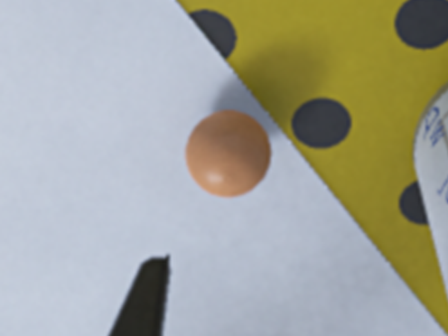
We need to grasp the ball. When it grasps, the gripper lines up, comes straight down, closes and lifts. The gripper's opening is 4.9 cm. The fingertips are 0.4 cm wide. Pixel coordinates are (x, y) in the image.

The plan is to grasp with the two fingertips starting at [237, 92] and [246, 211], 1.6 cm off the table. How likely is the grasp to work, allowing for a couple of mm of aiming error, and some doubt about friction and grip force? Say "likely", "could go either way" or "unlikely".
likely
